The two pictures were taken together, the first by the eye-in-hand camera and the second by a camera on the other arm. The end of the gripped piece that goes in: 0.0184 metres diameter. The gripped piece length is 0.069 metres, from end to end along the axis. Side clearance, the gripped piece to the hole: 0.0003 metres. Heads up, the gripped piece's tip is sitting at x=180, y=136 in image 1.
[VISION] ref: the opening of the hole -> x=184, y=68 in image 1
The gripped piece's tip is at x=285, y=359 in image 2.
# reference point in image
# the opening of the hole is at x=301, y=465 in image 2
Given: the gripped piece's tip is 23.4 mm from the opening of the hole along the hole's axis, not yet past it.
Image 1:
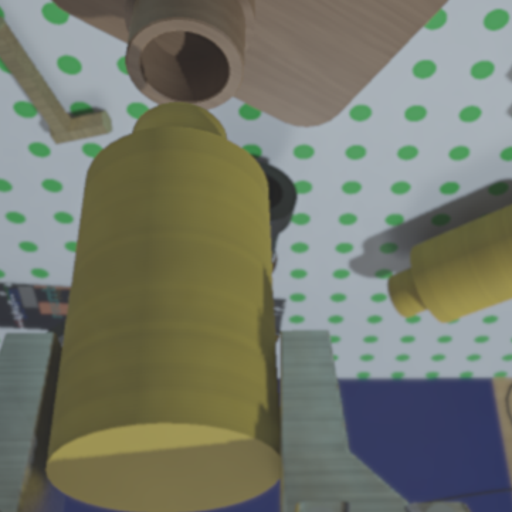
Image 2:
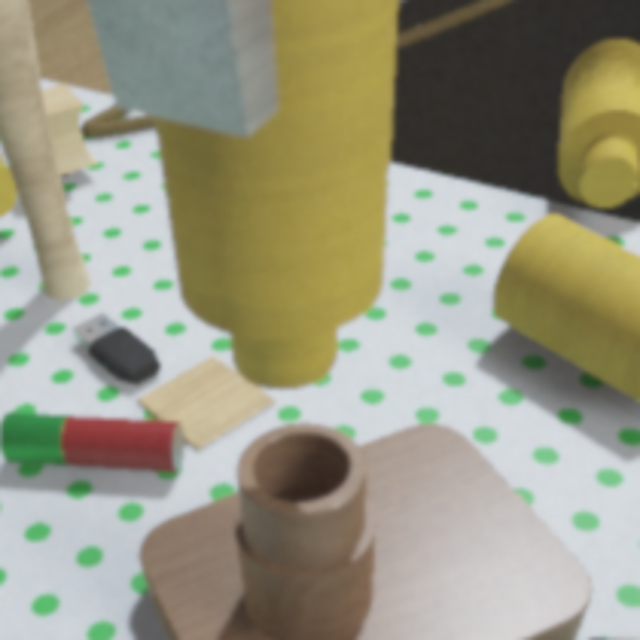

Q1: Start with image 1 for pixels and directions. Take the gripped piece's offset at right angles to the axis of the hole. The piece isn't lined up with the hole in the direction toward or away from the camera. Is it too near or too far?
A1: Too near
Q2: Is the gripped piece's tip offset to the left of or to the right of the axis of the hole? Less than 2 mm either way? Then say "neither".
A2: neither
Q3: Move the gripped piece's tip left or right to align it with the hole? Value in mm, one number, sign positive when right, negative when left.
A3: -1
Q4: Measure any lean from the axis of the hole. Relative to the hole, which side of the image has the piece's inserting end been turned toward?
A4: Left
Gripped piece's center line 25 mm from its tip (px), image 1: x=176, y=236
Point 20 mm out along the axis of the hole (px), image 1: x=177, y=134
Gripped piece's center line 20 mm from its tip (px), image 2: x=279, y=251
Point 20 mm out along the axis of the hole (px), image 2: x=296, y=383
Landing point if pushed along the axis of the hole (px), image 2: x=292, y=457
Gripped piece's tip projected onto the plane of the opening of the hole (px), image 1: x=188, y=58
